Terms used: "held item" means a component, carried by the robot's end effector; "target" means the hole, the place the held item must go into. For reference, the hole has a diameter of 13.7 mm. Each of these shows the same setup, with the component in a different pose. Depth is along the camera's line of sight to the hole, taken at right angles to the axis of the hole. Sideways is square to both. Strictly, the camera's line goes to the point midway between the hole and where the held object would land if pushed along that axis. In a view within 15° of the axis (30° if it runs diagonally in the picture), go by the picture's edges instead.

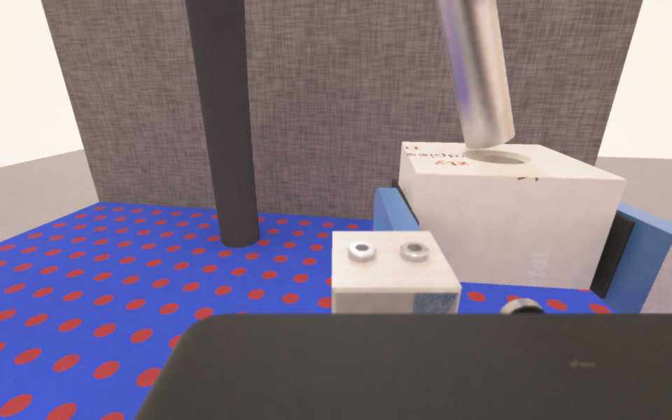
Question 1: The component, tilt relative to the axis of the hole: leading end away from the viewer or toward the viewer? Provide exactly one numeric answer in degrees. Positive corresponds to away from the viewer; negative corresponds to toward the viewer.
+12.8
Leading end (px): [489, 139]

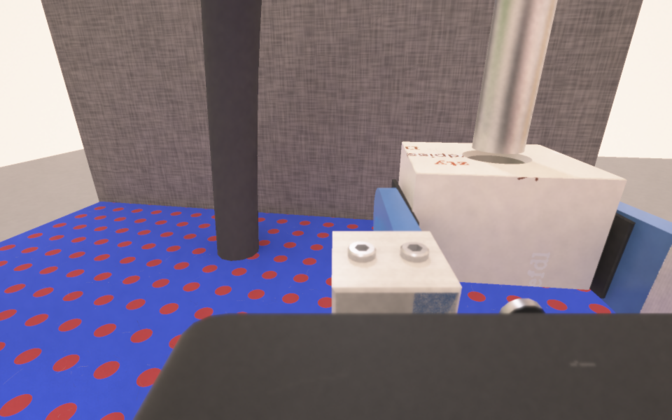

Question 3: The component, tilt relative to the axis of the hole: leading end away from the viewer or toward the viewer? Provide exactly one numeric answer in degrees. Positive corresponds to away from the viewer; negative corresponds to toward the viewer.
0.0
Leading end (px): [497, 148]

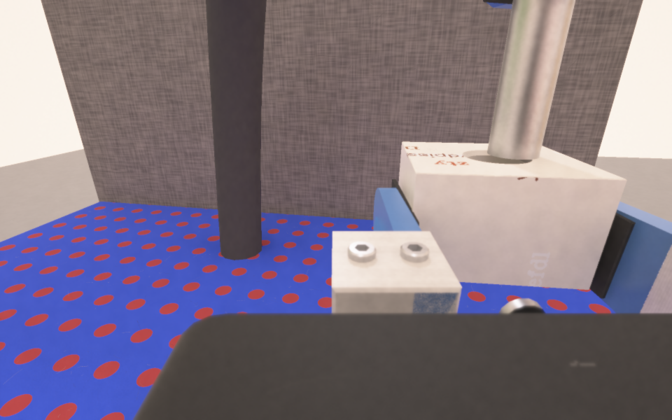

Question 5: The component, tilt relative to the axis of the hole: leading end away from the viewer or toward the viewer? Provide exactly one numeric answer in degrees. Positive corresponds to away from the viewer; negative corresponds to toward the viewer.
-0.1
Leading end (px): [512, 154]

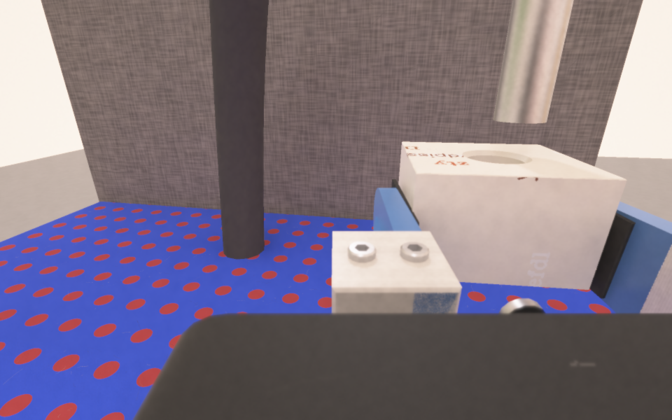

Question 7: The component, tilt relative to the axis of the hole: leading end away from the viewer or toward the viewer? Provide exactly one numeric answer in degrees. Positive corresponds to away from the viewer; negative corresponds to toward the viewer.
-0.6
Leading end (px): [518, 120]

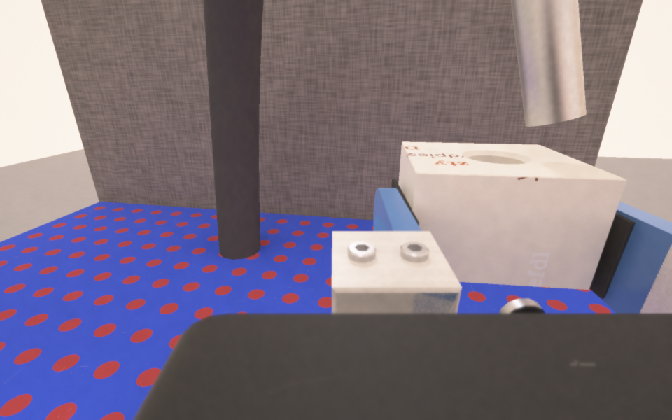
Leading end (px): [554, 119]

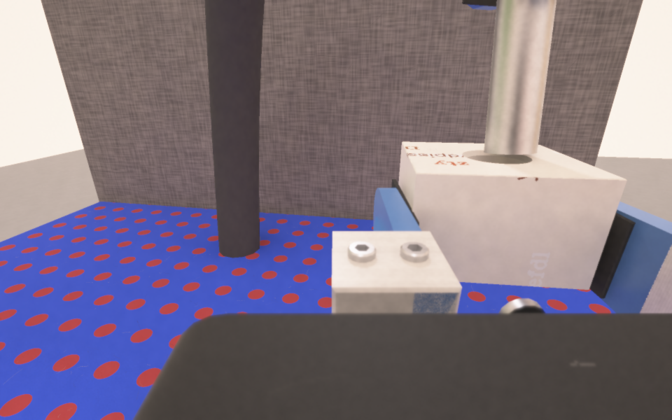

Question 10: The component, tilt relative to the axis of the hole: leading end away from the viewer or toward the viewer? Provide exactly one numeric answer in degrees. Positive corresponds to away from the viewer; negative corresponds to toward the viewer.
-5.5
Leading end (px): [509, 152]

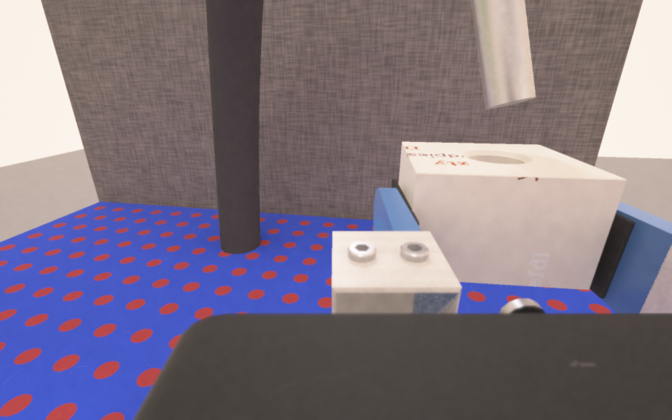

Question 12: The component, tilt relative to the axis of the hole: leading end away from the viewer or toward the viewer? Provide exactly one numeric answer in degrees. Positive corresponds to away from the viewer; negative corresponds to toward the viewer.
-7.4
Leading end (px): [509, 103]

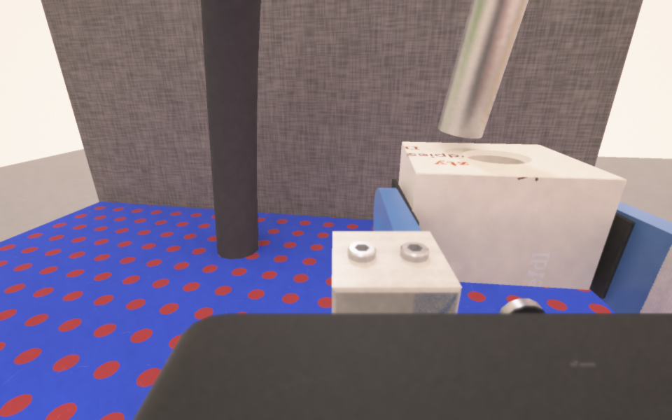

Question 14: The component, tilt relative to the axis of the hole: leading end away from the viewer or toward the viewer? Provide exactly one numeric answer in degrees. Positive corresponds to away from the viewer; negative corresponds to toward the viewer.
+3.4
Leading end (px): [459, 131]
